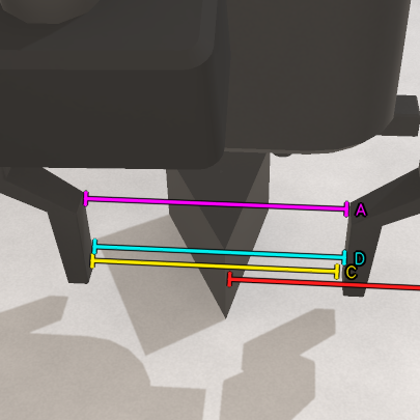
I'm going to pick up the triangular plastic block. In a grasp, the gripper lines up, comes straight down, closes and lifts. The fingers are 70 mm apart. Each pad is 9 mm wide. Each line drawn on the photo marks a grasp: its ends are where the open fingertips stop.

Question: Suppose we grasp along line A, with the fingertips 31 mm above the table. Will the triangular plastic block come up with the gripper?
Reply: No
